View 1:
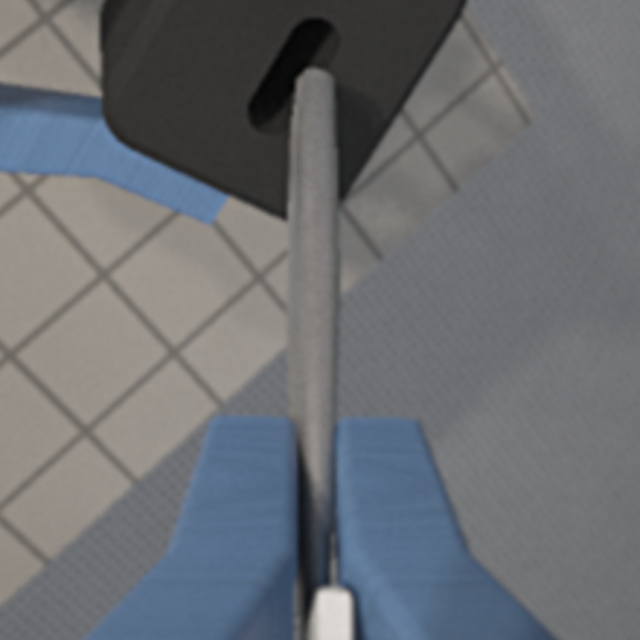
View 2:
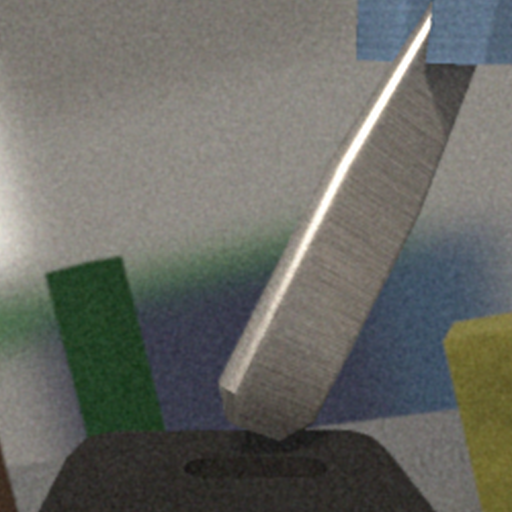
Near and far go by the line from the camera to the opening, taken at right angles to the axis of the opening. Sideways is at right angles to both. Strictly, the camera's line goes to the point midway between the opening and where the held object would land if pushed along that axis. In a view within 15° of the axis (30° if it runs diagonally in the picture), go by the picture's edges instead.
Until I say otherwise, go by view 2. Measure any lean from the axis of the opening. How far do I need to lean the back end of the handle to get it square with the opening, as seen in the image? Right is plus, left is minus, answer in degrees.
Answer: -26°

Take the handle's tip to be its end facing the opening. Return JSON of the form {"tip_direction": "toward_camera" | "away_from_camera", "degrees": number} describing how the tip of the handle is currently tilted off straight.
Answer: {"tip_direction": "toward_camera", "degrees": 6}

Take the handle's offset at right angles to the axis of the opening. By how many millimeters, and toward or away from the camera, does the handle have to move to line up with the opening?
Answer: 2.1 mm toward the camera.

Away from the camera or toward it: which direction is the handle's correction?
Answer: Toward the camera.
